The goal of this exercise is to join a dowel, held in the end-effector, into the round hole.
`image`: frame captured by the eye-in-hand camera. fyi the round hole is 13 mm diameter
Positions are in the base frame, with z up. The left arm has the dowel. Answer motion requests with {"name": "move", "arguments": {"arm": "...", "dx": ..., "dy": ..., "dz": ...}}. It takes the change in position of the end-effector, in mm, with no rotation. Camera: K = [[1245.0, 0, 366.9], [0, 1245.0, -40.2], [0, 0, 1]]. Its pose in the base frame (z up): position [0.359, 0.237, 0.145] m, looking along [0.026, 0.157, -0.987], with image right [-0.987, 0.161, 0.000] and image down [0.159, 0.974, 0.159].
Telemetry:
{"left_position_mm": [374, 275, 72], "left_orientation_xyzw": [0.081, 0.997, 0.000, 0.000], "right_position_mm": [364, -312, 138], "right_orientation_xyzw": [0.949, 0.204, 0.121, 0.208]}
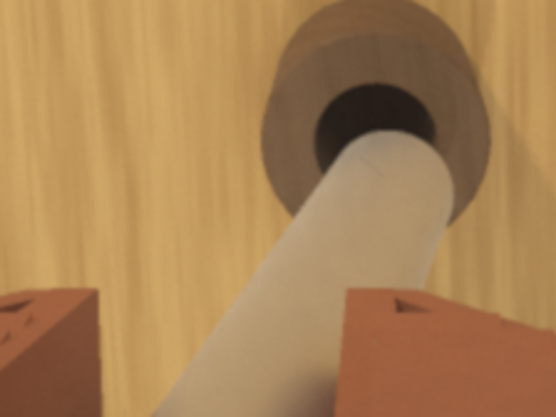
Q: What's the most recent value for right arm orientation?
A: [0.949, 0.204, 0.121, 0.208]

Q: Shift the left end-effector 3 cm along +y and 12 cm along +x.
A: {"name": "move", "arguments": {"arm": "left", "dx": 120, "dy": 30, "dz": 0}}
